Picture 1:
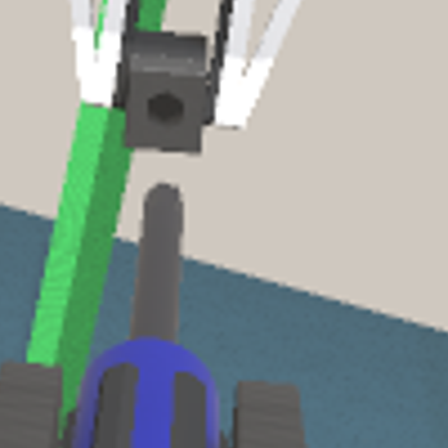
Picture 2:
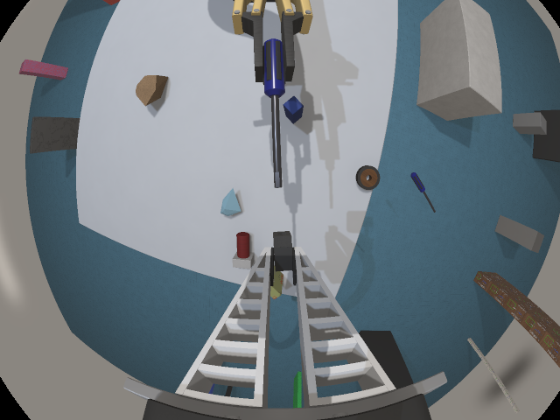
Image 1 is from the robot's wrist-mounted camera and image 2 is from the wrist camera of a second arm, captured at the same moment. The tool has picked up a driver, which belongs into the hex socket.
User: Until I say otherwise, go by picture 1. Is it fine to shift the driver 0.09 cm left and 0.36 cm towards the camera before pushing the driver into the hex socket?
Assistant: No. Twist the driver 18° clockwise, as seen from its rear end. Then make that move, and push it straight in.
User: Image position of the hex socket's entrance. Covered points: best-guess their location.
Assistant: [165, 111]
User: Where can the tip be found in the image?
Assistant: [164, 199]
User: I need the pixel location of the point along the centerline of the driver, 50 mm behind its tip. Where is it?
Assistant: [152, 346]
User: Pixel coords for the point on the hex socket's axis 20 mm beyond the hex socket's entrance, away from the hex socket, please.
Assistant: [161, 151]
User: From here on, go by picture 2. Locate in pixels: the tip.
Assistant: [278, 187]
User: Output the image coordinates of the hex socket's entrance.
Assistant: [281, 233]
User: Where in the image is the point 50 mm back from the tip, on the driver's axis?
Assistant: [275, 112]
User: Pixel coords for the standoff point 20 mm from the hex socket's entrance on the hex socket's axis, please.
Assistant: [280, 203]
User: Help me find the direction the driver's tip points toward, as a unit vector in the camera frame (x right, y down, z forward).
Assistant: [0.04, 0.99, 0.15]
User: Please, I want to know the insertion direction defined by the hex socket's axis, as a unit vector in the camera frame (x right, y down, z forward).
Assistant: [0.04, 0.99, 0.15]
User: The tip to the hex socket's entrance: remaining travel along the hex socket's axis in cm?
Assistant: 2.95 cm
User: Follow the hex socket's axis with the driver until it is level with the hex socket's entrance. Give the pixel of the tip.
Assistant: [280, 232]
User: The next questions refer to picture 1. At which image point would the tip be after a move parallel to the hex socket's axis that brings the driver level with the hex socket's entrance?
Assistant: [169, 136]
